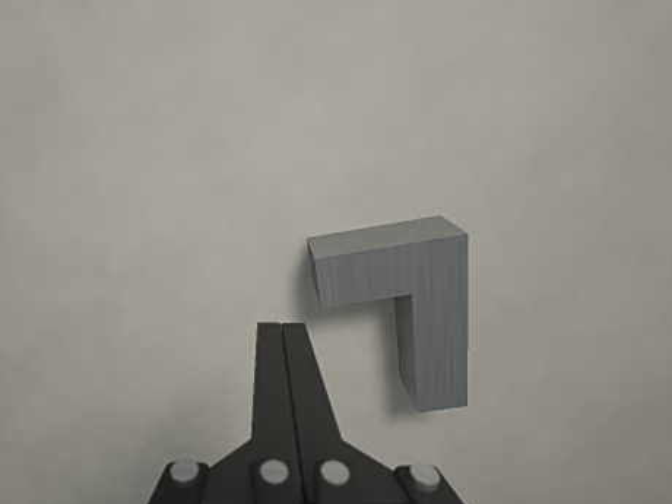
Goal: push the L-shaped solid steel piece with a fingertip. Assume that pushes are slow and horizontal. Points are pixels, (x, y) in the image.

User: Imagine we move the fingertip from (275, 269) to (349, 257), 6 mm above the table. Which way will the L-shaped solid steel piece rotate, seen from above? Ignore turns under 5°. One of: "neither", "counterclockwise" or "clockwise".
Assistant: clockwise

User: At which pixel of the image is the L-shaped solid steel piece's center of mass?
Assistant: (407, 300)

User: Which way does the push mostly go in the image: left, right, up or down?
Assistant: right
